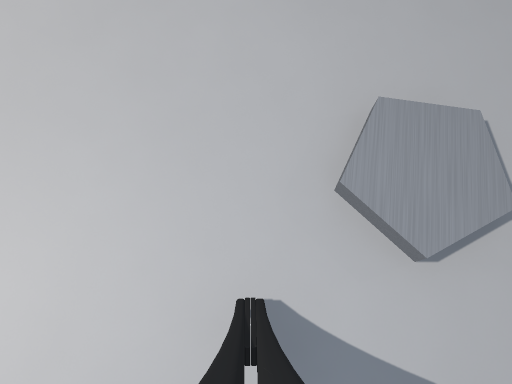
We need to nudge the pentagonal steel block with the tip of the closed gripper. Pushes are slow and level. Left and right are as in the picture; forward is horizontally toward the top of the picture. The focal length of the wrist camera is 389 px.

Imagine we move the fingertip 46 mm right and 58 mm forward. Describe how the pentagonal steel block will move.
It slides, and turns clockwise by about 15° (seen from above).

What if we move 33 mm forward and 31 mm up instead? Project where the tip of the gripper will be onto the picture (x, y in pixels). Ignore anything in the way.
(250, 208)

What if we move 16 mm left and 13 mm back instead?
(209, 340)

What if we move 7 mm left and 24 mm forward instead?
(233, 247)
